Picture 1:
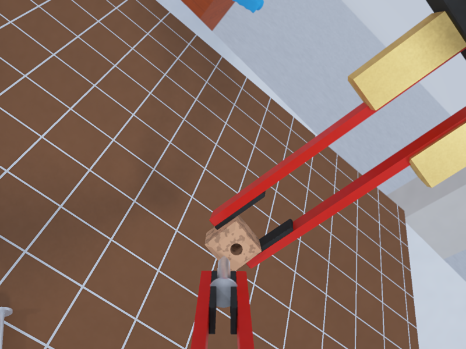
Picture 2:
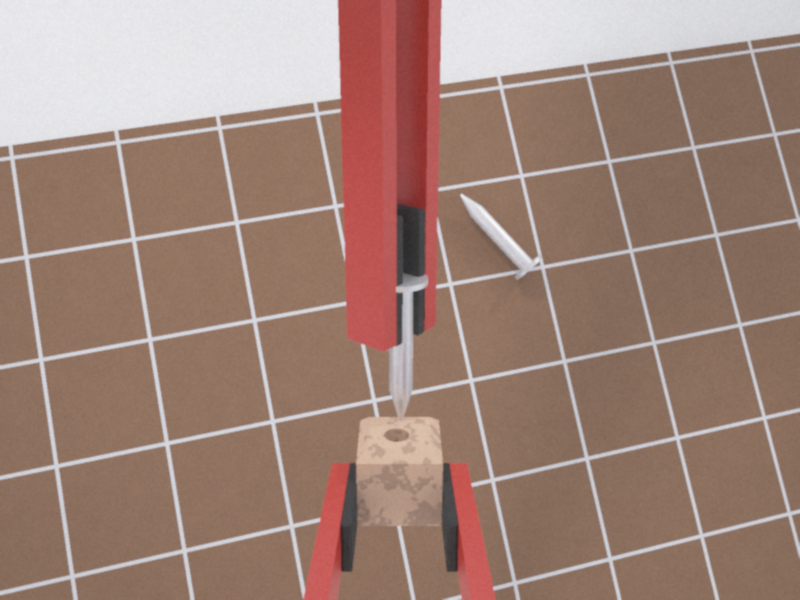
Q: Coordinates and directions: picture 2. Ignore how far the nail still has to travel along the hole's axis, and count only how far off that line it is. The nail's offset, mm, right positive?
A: 0.8 mm
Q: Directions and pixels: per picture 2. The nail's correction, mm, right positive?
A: -0.8 mm
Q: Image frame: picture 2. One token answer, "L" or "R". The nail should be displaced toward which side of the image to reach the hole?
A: L
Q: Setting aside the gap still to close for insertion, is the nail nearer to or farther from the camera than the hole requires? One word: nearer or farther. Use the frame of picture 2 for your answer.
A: farther
